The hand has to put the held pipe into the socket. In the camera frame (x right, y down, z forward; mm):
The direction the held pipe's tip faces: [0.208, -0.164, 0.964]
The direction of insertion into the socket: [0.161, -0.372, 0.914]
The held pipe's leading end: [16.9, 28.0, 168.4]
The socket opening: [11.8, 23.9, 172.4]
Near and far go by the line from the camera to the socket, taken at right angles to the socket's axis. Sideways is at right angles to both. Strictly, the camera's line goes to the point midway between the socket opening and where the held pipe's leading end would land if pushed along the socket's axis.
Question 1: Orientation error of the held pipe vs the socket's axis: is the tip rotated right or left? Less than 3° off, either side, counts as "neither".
right
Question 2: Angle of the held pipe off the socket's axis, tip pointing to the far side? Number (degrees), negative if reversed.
12
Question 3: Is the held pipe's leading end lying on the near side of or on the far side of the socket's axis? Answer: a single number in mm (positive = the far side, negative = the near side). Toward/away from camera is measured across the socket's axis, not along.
1.7
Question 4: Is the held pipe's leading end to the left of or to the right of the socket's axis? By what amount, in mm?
6.1 mm right
